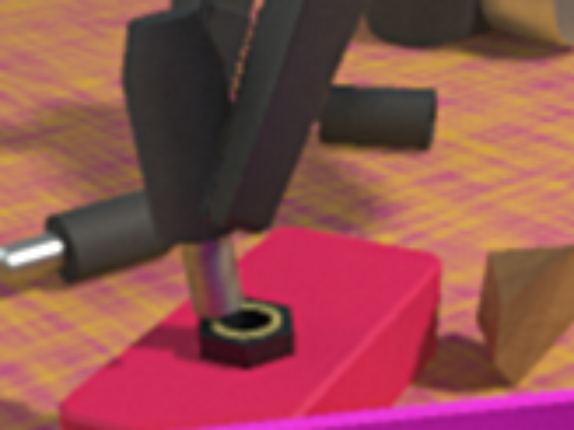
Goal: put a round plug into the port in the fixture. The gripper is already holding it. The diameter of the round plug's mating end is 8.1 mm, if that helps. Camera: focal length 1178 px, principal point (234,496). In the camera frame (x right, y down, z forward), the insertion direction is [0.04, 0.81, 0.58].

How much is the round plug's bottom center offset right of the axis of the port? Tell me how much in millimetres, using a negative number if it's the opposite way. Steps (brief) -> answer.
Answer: Bottom at (220,313), port at (245,320)
Gap along the axis ≈ 0.6 mm
Pushed straight in, it lands at (220,316)
Its miss has a component of 25.3 px left
Scale that way ≈ 6.49 px/mm
Offset = 25.3 / 6.49 = 3.9 mm
Answer: -3.9

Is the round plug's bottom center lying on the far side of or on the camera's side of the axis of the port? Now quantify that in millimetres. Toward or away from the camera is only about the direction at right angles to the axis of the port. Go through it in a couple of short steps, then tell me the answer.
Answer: Bottom at (220,313), port at (245,320)
Gap along the axis ≈ 0.6 mm
Pushed straight in, it lands at (220,316)
Its miss has a component of 4.6 px away from the camera
Scale that way ≈ 2.99 px/mm
Offset = 4.6 / 2.99 = 1.5 mm
Answer: 1.5 mm to the far side

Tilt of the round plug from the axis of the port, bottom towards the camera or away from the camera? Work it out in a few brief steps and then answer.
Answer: If it were straight, the round plug would be seen about 63° from end-on
It's seen about 68° from end-on
Its upper end leans 68 - 63 = 5° away from the camera, so its bottom points towards the camera
Answer: Towards

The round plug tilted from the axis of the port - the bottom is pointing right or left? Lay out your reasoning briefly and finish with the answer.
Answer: Bottom at (220,313)
30 mm back along its center line: (181,118)
If it were straight, that would be at (210,119)
The difference has a component of 28.8 px left
At about 7.12 px/mm, that's 28.8 / 7.12 = 4.0 mm
Its upper end leans asin(4.0 / 30) = 8° that way, so its bottom points right
Answer: Right

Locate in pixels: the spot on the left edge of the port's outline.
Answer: (218,321)

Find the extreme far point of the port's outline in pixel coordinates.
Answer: (245,307)

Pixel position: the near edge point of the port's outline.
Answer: (246,333)

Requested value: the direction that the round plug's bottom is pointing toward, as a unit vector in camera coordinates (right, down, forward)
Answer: [0.18, 0.84, 0.51]

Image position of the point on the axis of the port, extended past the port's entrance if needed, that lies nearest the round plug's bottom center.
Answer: (245,316)
